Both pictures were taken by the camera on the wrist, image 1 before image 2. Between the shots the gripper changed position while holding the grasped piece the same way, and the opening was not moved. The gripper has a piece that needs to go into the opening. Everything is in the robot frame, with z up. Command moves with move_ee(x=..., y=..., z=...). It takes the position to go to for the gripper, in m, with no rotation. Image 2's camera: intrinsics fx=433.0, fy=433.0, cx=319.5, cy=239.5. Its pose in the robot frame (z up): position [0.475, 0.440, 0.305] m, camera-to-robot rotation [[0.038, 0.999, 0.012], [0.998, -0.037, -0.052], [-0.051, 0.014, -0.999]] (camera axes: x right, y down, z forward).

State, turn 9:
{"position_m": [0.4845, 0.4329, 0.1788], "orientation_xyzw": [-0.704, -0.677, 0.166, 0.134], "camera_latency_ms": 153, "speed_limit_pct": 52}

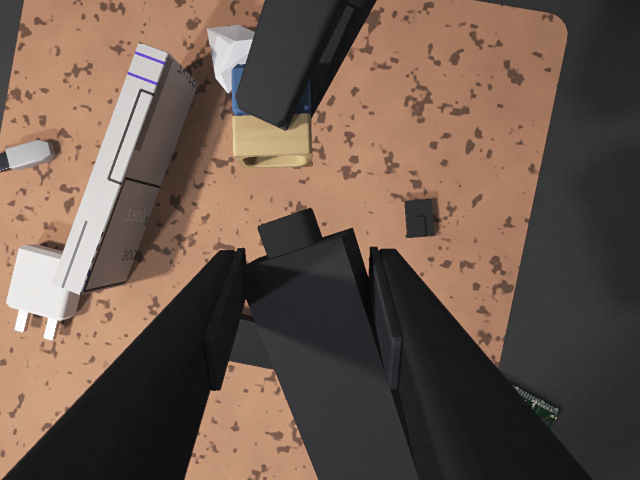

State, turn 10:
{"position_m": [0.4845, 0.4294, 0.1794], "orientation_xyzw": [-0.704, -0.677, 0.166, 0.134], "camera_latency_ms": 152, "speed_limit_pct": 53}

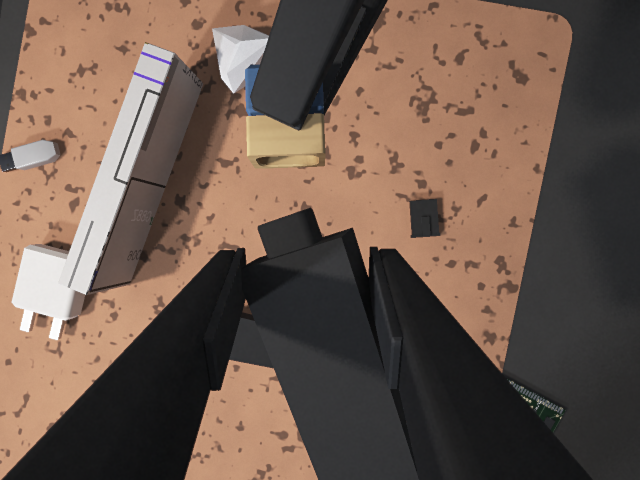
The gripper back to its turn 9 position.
move_ee(x=0.4845, y=0.4329, z=0.1788)

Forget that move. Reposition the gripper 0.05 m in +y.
move_ee(x=0.4845, y=0.4794, z=0.1794)
